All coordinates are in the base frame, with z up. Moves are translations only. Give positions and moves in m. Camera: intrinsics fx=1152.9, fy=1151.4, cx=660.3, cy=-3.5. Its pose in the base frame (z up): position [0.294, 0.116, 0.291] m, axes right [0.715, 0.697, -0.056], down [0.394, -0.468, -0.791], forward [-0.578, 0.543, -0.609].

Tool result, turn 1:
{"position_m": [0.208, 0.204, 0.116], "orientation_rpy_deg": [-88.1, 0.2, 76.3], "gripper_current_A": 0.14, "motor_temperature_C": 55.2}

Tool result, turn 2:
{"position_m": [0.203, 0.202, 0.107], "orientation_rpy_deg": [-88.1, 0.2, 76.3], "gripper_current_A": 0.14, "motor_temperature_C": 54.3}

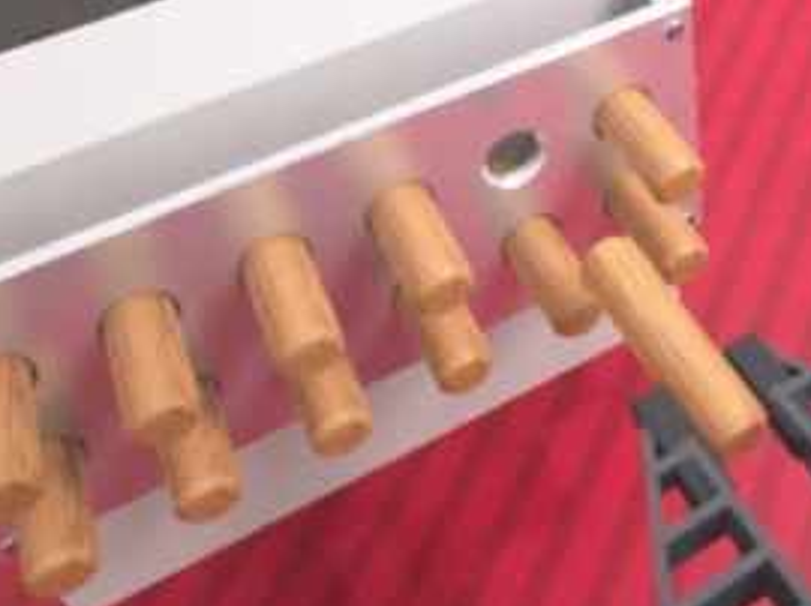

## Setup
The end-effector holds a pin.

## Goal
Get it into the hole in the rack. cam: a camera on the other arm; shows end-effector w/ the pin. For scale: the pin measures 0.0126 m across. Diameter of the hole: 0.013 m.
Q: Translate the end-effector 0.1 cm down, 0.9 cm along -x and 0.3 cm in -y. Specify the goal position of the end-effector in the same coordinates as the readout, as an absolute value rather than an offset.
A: [0.194, 0.199, 0.106]
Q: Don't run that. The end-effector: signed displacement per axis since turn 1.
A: [-0.005, -0.002, -0.009]
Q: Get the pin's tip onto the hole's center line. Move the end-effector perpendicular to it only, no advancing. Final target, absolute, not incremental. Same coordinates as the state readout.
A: [0.201, 0.196, 0.113]
